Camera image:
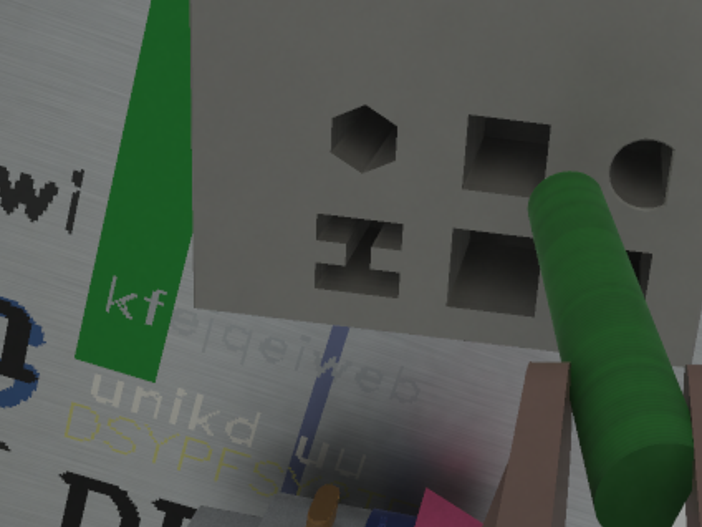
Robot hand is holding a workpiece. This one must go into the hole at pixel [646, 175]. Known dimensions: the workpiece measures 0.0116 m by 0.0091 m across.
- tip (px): [566, 206]
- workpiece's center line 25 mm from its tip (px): [598, 308]
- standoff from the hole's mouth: 10.0 mm
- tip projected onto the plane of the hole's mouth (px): [571, 176]
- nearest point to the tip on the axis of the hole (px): [647, 204]

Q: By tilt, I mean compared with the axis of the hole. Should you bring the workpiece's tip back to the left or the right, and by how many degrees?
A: The right, 13°

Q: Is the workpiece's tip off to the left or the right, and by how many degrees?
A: The left, 13°

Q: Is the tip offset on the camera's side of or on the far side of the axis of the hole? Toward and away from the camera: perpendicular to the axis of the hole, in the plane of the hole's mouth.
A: far side

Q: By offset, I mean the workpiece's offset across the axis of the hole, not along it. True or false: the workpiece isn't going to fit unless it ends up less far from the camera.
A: True

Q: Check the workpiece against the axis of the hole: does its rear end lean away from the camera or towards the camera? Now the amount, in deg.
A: away, 1°

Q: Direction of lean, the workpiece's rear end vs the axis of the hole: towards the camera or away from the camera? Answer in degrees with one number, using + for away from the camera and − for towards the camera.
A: 1

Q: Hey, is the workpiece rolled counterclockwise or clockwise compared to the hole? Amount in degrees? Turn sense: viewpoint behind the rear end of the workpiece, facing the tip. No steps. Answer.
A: clockwise, 17°

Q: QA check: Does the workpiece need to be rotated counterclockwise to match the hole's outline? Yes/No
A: Yes
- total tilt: 13°
